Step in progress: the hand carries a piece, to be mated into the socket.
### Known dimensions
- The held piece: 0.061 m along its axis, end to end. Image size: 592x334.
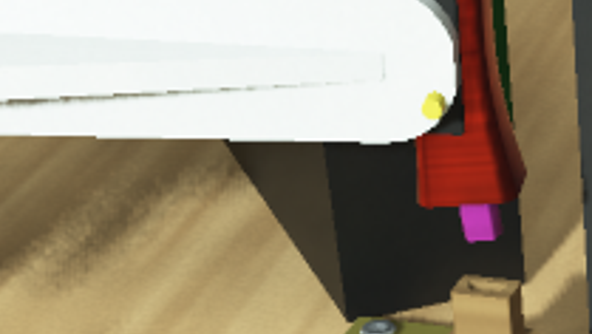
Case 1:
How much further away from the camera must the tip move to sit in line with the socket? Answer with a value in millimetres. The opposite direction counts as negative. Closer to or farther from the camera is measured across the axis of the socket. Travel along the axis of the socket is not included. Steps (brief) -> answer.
Tip at (482, 236), socket at (485, 286)
Gap along the axis ≈ 6.6 mm
Pushed straight in, it lands at (486, 285)
Its miss has a component of 1.7 px away from the camera
Scale that way ≈ 3.64 px/mm
Offset = 1.7 / 3.64 = 0.5 mm
=> -0.5
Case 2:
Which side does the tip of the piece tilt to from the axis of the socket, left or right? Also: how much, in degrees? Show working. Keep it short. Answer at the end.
Tip at (482, 236)
10 mm back along its center line: (468, 160)
If it were straight, that would be at (475, 160)
The difference has a component of 7.5 px left
At about 8.42 px/mm, that's 7.5 / 8.42 = 0.9 mm
Its tail end leans asin(0.9 / 10) = 5° that way, so its tip points right
=> 5° right
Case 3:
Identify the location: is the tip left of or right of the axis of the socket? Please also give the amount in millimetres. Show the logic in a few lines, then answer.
Tip at (482, 236), socket at (485, 286)
Gap along the axis ≈ 6.6 mm
Pushed straight in, it lands at (486, 285)
Its miss has a component of 1.1 px right
Scale that way ≈ 8.09 px/mm
Offset = 1.1 / 8.09 = 0.1 mm
=> 0.1 mm right
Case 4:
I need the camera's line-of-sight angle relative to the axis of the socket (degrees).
63
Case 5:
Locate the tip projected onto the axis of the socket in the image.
(481, 238)
